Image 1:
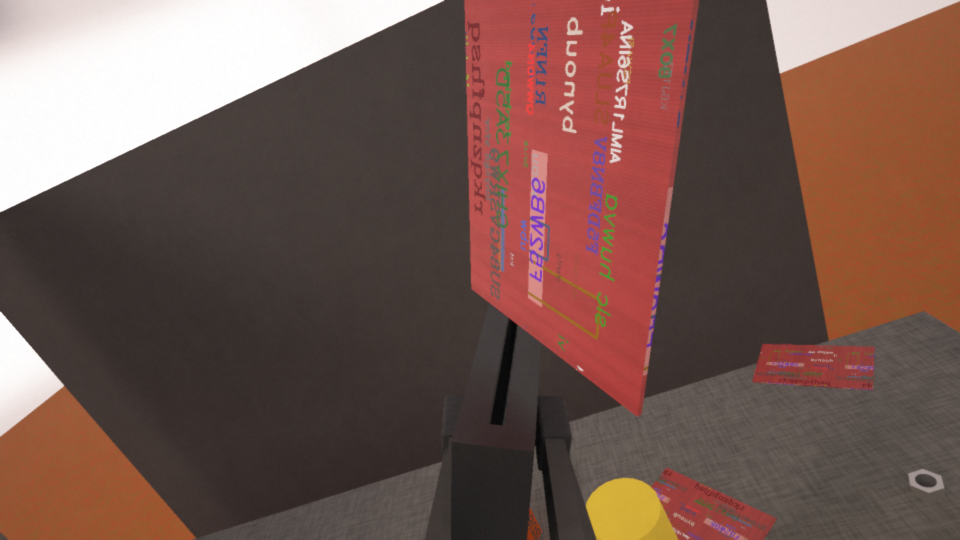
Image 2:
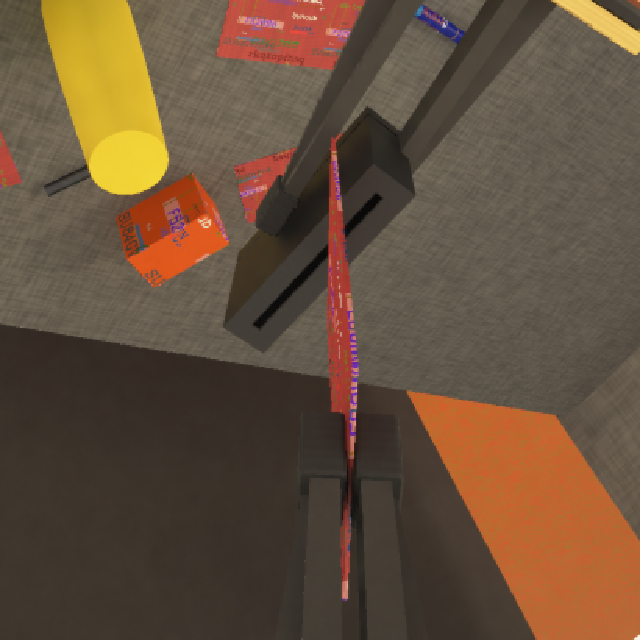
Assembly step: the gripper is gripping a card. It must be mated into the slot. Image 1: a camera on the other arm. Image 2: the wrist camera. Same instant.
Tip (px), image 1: [539, 339]
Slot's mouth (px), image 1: [509, 347]
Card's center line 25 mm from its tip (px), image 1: [543, 220]
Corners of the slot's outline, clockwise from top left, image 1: [513, 296], [521, 296], [502, 424], [489, 423]
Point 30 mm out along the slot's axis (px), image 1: [515, 226]
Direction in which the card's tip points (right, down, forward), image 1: [0.01, 0.91, 0.41]
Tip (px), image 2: [330, 234]
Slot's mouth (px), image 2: [314, 264]
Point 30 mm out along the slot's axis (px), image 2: [312, 328]
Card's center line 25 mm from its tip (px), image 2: [334, 288]
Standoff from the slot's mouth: 11.8 mm
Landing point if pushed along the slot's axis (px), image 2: [330, 213]
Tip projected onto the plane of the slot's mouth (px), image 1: [535, 388]
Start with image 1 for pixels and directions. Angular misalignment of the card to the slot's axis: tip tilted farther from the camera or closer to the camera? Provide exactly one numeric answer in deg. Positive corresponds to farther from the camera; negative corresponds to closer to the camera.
1
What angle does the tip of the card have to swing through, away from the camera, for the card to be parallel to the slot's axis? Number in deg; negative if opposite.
-1
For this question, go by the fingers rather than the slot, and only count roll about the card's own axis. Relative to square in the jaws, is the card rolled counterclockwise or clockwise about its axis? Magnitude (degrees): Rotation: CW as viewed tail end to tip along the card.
2° counterclockwise
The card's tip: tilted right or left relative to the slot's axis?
Right
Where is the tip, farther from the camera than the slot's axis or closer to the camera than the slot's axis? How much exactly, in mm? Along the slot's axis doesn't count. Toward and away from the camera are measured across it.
15.7 mm closer
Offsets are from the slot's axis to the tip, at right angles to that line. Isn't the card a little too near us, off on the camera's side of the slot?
Yes
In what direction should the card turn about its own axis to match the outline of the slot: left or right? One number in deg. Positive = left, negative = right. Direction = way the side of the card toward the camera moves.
38
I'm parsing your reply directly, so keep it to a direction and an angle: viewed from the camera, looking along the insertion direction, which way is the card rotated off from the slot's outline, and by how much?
counterclockwise 38°
